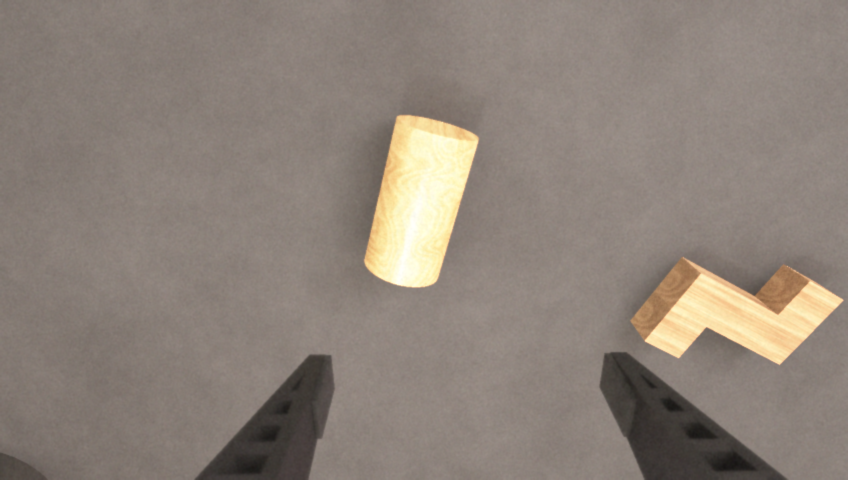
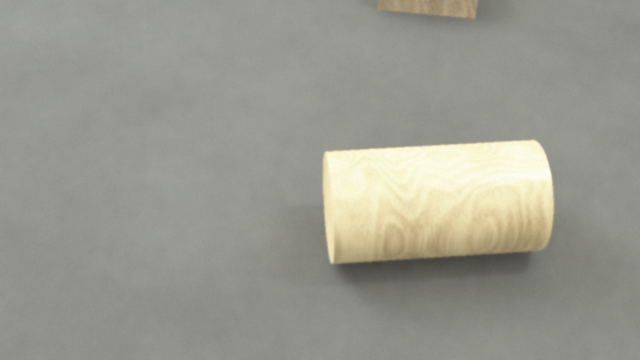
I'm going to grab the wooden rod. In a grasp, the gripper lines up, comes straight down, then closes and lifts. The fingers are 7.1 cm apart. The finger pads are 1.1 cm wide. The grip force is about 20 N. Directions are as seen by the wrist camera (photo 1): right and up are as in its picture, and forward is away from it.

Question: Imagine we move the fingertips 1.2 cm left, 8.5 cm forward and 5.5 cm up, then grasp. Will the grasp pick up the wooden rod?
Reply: No.

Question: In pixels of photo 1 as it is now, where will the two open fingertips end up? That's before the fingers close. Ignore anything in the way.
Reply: (340, 194) and (503, 192)

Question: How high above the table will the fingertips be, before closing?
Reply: 3.8 cm
